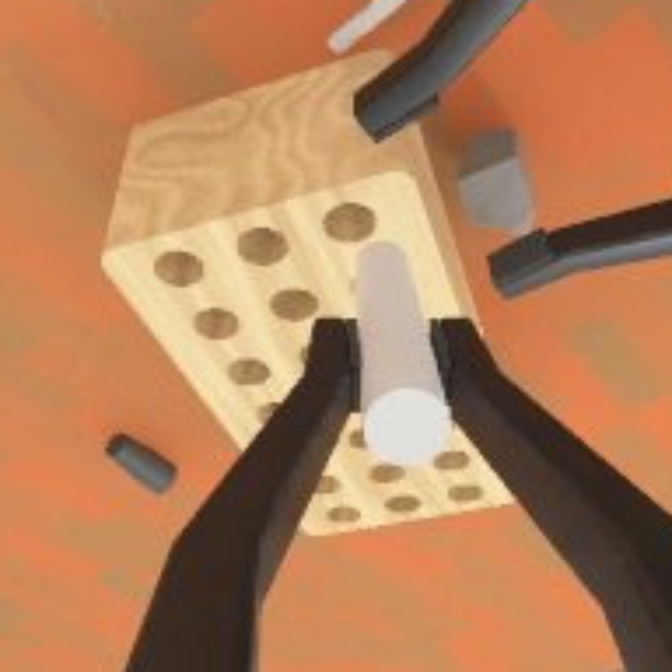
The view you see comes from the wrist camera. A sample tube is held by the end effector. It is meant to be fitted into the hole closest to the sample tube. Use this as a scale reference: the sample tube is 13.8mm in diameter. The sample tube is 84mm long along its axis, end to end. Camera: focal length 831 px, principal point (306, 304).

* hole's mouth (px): (349, 223)
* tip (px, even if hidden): (381, 266)
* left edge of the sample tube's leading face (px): (356, 268)
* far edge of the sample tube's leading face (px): (383, 289)
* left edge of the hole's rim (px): (322, 225)
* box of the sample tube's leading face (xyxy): [356, 242, 406, 289]
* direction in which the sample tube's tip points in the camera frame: [0.04, -0.35, 0.94]
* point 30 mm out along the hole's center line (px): (354, 306)
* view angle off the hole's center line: 42.1°
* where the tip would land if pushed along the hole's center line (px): (377, 220)
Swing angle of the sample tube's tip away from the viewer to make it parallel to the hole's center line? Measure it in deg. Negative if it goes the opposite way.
-27.3
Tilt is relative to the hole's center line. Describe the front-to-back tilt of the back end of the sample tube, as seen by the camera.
Leaning toward the camera
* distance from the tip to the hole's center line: 0.7 cm
